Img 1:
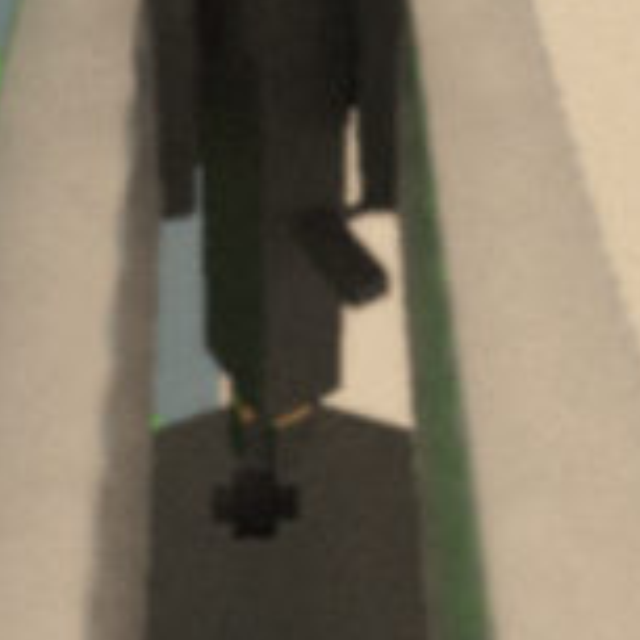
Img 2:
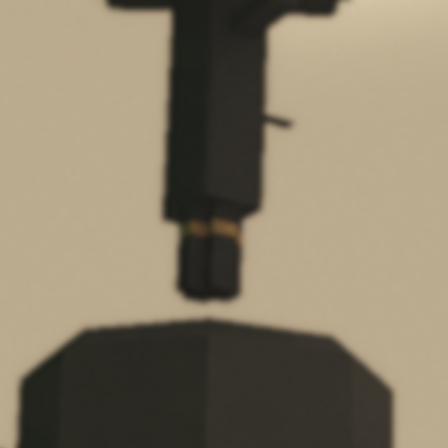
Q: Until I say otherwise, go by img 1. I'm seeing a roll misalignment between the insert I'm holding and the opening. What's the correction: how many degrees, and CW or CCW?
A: 29° CW
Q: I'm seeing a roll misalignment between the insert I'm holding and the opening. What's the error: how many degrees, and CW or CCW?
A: 29° CCW
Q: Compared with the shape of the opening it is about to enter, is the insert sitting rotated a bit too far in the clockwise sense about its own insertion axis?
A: No
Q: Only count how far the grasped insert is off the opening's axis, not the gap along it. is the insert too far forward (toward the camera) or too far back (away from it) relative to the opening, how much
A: too far forward, 0.9 mm
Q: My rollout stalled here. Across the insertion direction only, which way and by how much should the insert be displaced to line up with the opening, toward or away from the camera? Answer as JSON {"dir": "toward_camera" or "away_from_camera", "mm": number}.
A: {"dir": "away_from_camera", "mm": 0.9}
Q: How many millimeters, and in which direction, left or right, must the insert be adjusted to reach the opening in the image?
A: 1.4 mm, left
